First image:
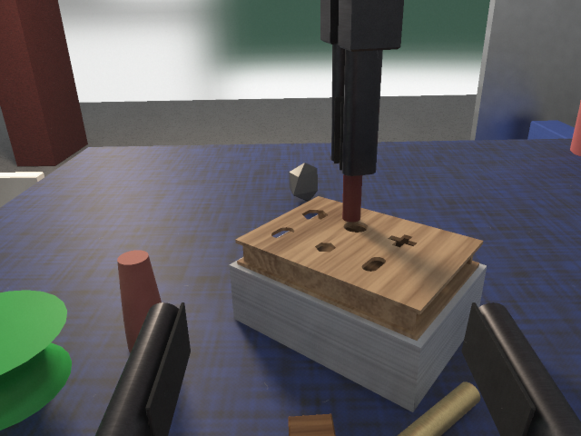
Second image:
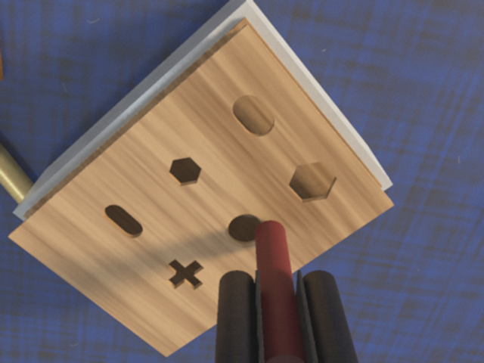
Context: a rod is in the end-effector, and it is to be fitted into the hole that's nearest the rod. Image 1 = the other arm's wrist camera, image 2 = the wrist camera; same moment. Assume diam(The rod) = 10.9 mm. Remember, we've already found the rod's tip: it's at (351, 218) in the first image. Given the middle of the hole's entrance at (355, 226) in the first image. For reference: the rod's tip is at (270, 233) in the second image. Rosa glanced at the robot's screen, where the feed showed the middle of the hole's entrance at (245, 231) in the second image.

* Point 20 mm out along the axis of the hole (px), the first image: (357, 195)
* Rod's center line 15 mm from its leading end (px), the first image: (352, 195)
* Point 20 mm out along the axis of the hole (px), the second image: (247, 265)
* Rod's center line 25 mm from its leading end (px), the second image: (274, 278)
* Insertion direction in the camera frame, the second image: [-0.02, -0.46, 0.89]
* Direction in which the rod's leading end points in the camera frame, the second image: [0.00, -0.46, 0.89]
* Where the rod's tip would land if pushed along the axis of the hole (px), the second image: (269, 230)
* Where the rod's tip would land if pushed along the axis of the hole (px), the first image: (351, 220)

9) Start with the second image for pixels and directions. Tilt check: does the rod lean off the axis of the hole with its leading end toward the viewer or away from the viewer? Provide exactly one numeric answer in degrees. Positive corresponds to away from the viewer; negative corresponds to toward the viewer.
1

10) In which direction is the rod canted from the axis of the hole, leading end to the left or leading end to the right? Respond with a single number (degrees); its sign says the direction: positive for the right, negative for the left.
1

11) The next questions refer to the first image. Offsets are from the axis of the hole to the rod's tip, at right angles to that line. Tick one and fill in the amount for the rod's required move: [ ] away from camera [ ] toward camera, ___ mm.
Toward camera, 8.2 mm

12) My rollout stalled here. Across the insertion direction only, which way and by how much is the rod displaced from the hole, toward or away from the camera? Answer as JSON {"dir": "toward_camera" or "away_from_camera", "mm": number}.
{"dir": "away_from_camera", "mm": 8.2}

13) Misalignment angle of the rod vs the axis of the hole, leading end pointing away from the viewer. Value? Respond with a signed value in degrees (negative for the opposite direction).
1

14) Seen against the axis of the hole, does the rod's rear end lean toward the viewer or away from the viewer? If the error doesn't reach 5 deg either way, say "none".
none
